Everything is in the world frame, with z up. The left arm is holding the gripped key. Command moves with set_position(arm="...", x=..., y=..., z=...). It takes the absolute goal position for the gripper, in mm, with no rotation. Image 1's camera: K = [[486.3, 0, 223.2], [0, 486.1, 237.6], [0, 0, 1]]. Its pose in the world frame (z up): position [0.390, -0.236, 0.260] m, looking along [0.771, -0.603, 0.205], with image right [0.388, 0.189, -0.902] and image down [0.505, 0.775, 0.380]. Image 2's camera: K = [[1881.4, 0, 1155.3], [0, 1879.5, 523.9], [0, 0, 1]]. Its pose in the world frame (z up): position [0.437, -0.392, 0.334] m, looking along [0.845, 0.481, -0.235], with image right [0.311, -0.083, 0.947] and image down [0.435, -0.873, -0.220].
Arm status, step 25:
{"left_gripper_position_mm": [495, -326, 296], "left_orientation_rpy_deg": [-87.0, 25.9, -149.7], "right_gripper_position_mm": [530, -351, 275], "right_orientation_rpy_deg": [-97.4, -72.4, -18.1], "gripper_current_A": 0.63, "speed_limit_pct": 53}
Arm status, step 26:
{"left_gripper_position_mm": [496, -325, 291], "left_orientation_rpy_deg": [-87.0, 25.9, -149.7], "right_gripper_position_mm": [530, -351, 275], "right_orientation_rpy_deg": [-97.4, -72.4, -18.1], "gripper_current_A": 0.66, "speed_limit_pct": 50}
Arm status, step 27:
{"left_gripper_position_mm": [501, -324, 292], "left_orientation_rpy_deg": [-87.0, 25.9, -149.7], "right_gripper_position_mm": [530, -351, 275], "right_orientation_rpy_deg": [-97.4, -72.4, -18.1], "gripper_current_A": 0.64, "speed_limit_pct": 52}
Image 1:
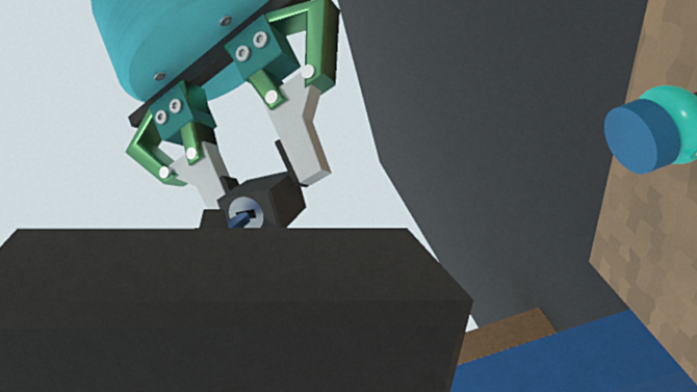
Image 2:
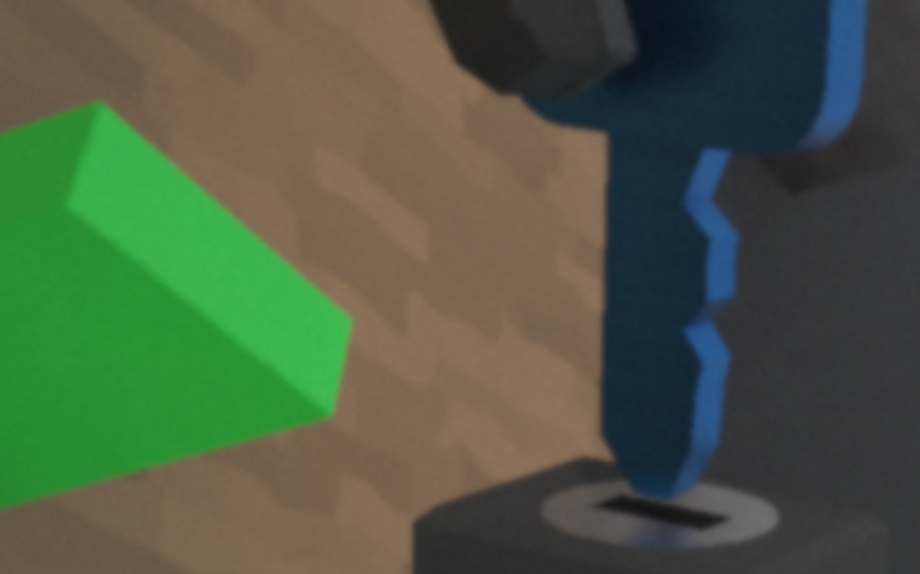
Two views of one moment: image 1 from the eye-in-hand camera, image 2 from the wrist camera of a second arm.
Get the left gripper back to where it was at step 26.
set_position(arm="left", x=496, y=-325, z=291)

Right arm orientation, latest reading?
[-97.4, -72.4, -18.1]
